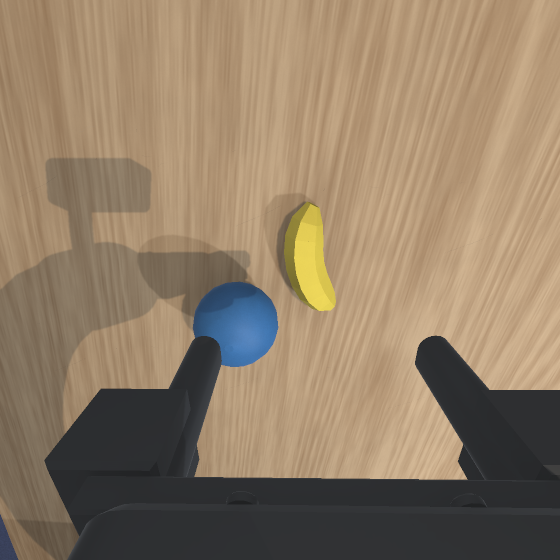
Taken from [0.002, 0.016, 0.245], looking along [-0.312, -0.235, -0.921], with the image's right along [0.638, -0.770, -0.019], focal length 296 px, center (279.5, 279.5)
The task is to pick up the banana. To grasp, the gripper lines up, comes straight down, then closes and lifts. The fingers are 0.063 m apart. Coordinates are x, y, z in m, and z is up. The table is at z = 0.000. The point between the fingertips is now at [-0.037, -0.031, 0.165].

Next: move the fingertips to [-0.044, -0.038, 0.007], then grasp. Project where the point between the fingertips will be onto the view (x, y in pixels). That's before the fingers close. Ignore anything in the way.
[300, 245]

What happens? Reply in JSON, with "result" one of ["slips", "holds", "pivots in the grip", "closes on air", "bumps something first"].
{"result": "holds"}
